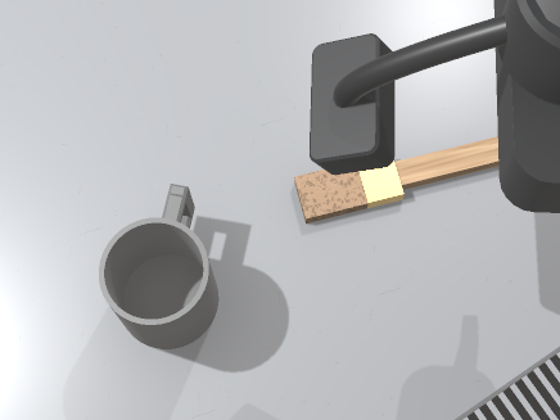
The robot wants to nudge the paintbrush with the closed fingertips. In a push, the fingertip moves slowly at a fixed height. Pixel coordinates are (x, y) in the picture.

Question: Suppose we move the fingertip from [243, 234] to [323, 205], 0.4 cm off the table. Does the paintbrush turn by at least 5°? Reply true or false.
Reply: false

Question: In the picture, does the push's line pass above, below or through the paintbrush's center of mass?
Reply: Through it

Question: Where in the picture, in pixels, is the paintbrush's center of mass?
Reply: [393, 177]

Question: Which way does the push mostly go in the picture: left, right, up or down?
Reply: right
